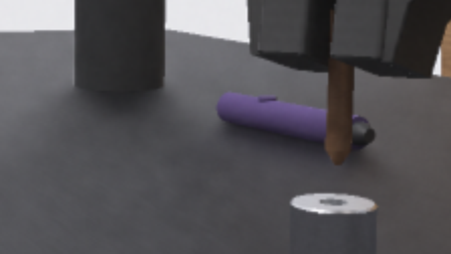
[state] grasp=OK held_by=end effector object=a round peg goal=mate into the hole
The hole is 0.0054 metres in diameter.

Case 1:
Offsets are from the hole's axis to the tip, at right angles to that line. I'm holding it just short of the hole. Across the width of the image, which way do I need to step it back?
To the left.

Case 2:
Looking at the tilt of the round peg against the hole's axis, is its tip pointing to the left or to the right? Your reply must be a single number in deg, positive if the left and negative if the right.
1
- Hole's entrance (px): [333, 202]
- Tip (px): [337, 165]
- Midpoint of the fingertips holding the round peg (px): [340, 66]
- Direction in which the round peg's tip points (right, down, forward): [-0.03, 1.00, 0.02]
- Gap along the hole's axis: 7 mm
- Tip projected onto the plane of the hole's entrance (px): [336, 204]
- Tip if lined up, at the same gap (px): [334, 163]
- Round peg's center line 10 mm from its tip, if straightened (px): [339, 109]
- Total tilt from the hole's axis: 3°
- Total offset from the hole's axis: 2 mm
